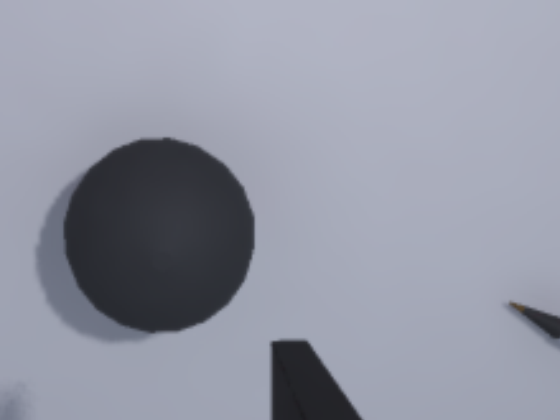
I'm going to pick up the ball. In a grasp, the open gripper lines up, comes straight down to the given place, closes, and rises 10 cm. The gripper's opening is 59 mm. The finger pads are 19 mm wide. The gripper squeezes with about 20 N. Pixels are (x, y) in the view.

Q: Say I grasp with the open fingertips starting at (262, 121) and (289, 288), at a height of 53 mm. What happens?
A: The fingers miss it, and close on air.
